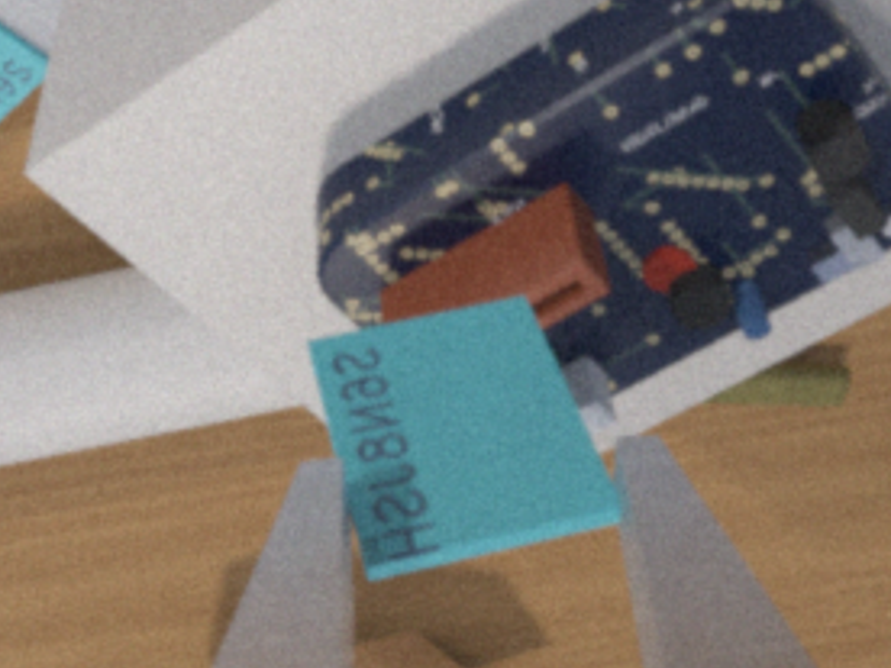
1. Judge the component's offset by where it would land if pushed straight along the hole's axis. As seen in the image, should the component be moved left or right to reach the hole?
Right
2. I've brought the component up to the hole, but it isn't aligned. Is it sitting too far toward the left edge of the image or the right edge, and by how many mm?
The left edge, 9 mm
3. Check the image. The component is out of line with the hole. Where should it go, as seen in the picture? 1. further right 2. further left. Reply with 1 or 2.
1
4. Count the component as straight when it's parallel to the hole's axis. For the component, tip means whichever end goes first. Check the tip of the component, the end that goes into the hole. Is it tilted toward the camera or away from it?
Away from it
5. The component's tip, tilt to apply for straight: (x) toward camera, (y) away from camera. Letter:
x
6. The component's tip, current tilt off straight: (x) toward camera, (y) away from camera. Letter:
y
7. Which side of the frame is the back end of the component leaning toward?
Right
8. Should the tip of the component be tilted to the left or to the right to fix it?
The tip should be tilted to the right.
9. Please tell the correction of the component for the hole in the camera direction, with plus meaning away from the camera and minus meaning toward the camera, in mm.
+13 mm
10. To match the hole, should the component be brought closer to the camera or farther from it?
Farther
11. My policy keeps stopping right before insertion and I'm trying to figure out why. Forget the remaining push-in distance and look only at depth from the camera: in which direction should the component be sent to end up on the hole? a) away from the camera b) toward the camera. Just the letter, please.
a
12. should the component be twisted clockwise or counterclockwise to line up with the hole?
counterclockwise
